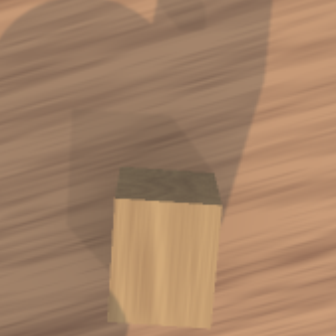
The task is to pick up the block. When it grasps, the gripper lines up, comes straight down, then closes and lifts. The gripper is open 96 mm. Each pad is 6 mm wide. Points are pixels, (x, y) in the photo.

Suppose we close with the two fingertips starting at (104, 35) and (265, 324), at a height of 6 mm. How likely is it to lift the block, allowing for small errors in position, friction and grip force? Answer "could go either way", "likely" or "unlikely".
unlikely
